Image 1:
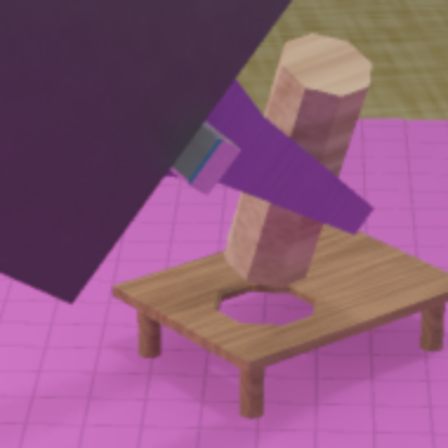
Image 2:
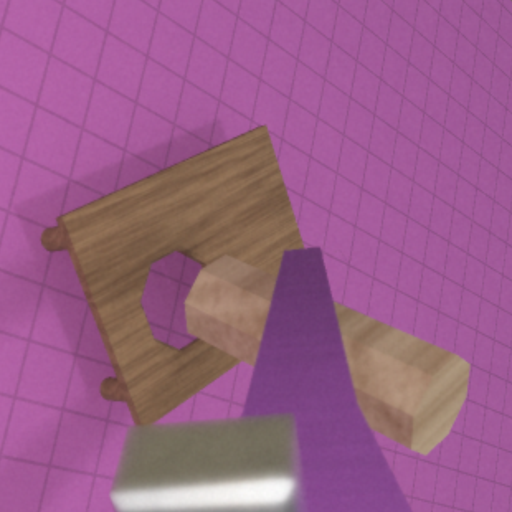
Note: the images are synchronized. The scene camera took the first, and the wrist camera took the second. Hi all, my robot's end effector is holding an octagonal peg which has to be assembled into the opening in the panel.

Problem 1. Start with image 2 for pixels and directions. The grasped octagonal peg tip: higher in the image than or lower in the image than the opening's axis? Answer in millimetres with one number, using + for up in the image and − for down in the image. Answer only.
+0.1
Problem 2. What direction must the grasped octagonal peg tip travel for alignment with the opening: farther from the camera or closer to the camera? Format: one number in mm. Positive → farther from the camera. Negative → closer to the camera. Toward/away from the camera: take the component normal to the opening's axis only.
+0.1
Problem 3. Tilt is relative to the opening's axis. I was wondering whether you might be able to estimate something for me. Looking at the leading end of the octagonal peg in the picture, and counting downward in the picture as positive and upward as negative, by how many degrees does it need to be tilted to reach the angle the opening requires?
+22°
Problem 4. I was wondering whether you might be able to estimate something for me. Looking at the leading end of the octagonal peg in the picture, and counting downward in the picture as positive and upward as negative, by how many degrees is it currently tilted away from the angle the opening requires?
-22°
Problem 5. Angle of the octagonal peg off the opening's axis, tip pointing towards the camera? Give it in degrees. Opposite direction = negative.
+7
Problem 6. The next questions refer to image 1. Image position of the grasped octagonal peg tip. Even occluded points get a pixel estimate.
x=266, y=256
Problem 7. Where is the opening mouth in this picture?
x=266, y=302
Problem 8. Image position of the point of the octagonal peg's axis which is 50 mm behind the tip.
x=325, y=69
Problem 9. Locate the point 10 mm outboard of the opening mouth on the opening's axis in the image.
x=267, y=257
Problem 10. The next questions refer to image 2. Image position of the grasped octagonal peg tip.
x=216, y=298
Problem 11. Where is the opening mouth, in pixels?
x=183, y=299
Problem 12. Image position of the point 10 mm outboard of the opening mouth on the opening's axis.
x=216, y=298
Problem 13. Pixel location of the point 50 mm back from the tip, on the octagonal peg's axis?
x=434, y=402
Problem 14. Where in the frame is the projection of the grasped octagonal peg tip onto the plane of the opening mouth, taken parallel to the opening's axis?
x=182, y=299
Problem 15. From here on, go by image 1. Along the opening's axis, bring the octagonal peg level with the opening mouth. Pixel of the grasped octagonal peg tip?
x=266, y=302
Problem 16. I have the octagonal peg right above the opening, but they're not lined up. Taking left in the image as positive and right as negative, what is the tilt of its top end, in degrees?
-12°
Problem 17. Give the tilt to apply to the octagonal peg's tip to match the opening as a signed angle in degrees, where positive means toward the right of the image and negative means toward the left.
+12°
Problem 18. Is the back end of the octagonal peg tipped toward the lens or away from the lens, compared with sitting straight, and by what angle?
Toward the lens, 19°
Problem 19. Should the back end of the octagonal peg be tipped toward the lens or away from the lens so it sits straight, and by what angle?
Away from the lens, 19°
